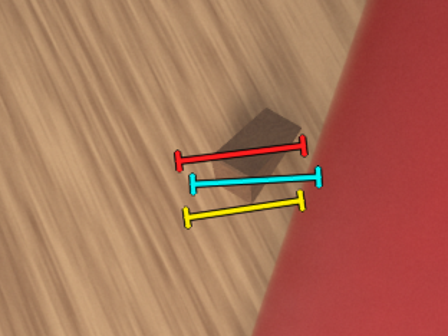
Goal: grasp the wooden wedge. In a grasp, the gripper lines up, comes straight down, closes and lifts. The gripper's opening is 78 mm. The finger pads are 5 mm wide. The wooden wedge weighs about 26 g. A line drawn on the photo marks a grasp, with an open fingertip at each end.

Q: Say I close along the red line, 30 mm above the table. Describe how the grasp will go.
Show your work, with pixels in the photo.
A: Open fingertips: (178, 161) and (303, 145)
Way in: clear.
The fingers overlap it by 13 mm from their tips.
They meet a corner or a slope.
That's too steep for friction to hold.
Answer: It slips out of the fingers as they lift.
